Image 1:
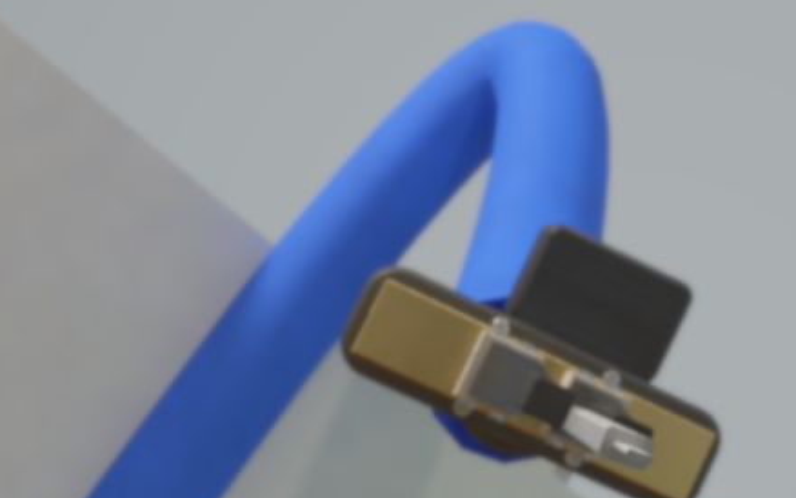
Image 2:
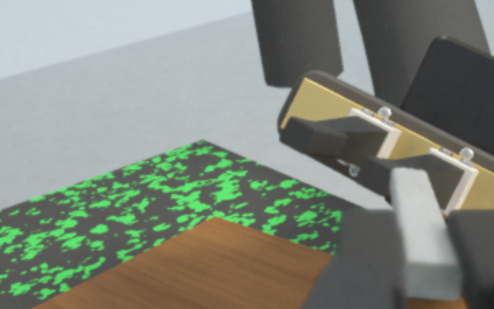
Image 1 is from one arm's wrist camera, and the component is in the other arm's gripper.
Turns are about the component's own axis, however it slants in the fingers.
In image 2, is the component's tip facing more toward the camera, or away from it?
Away
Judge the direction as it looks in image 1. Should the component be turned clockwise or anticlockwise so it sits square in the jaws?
Clockwise
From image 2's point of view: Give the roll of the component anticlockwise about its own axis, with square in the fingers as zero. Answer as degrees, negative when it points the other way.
-5
